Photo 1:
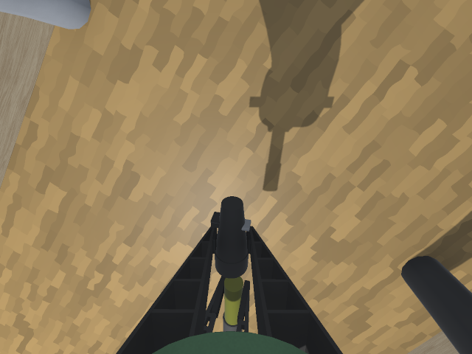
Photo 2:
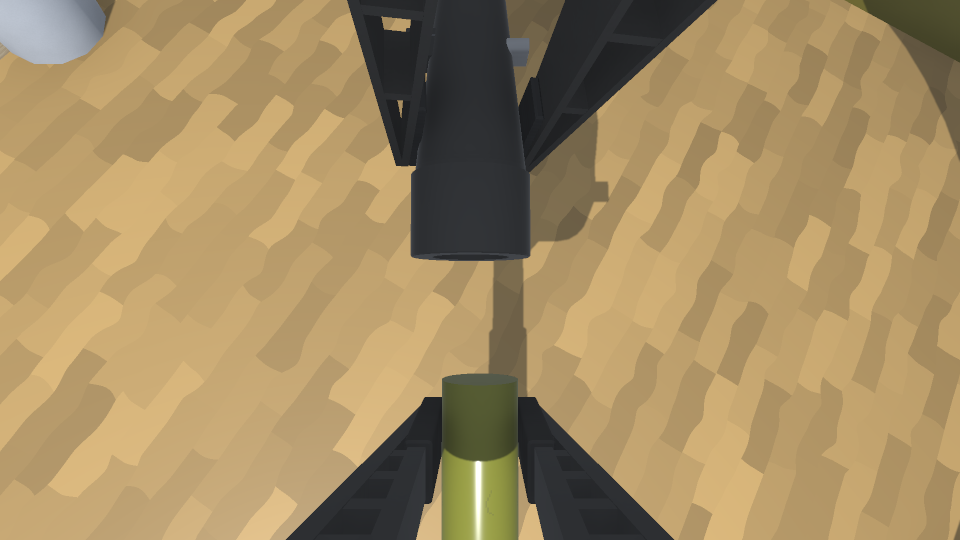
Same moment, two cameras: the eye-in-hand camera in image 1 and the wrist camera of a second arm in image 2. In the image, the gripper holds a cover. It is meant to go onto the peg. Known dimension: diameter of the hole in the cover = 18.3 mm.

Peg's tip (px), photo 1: (233, 282)
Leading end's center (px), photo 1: (231, 263)
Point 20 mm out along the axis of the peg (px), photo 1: (234, 269)
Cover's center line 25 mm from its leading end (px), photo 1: (231, 244)
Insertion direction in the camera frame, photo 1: [-0.02, 0.82, 0.57]
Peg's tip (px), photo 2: (480, 378)
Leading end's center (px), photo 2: (470, 257)
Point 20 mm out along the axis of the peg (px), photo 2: (480, 293)
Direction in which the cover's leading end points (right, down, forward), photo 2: [0.00, 1.00, -0.05]
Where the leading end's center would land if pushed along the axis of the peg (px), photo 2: (470, 379)
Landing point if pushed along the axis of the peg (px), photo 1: (231, 282)
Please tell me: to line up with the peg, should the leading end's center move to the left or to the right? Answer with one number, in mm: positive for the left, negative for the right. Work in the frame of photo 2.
-2.2
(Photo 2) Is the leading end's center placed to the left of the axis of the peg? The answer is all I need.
Yes
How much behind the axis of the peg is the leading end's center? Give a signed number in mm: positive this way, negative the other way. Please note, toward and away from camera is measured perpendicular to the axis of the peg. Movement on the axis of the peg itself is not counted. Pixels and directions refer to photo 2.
-0.7
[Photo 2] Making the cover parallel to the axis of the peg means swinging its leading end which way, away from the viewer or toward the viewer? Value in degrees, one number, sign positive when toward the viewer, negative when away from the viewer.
0
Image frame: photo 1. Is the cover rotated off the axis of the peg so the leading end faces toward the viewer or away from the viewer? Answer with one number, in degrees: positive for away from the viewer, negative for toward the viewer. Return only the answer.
0
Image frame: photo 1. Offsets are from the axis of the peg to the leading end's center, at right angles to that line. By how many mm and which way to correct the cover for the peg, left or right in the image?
2.3 mm right
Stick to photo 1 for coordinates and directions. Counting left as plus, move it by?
-2.3 mm
